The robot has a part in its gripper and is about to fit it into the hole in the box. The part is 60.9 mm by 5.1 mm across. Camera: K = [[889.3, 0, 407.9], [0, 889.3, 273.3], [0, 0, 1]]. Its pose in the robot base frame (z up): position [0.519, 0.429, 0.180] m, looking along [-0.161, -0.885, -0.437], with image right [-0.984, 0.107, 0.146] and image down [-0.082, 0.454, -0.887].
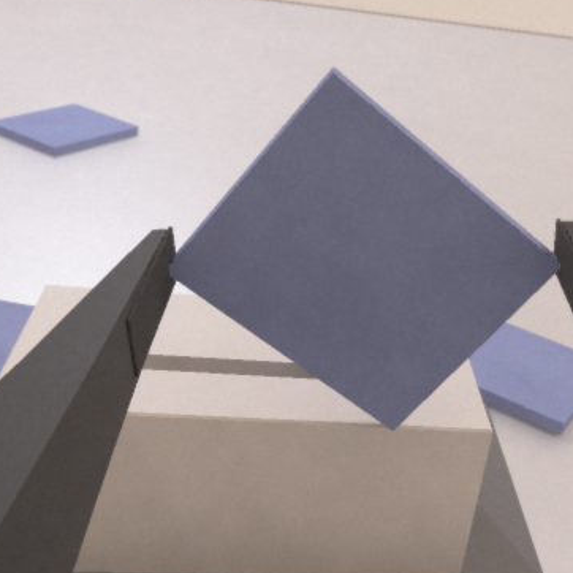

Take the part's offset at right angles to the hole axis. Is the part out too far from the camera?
No
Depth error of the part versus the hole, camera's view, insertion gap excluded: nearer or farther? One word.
nearer
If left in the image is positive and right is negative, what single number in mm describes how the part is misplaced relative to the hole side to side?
-21.1 mm
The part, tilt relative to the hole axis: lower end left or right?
left
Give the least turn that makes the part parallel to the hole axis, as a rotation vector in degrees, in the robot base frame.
[1, 33, 0]
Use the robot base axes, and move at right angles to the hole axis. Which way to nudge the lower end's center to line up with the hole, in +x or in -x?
+x
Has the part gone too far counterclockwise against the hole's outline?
No
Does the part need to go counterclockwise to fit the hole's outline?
Yes
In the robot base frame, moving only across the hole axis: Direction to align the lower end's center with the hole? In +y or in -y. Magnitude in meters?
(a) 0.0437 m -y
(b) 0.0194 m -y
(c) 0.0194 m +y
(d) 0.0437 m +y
b
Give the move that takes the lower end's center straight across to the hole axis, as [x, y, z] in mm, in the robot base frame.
[21.6, -19.4, 0.0]
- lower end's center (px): (285, 350)
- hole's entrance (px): (188, 364)
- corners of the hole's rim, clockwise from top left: (53, 348), (319, 364), (320, 379), (46, 363)
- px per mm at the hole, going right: 4.3
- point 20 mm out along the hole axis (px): (191, 290)
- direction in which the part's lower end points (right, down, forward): [-0.66, 0.69, 0.29]
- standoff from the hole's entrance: 0.0177 m
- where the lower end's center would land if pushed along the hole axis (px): (278, 417)
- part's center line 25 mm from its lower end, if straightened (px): (295, 244)
